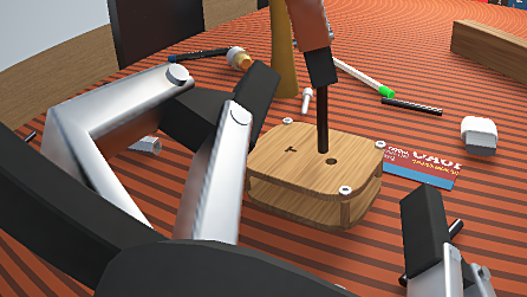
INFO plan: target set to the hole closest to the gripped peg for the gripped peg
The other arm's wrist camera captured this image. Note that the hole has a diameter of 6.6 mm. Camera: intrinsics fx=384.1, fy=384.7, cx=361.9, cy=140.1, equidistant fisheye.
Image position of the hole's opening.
[331, 161]
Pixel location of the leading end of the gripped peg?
[323, 151]
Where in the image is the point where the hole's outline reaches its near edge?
[331, 164]
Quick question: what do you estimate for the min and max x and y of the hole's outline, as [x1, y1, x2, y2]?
[325, 158, 337, 164]
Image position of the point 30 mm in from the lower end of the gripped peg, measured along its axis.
[322, 101]
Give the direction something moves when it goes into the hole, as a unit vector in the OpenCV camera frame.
[-0.03, 0.85, 0.52]
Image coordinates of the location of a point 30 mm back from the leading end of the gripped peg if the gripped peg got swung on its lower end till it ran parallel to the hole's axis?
[322, 100]
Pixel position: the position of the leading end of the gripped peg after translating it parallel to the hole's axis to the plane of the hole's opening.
[323, 161]
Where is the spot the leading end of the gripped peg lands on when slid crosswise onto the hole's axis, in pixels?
[331, 151]
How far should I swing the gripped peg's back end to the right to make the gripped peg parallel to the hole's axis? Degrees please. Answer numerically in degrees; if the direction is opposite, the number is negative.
0
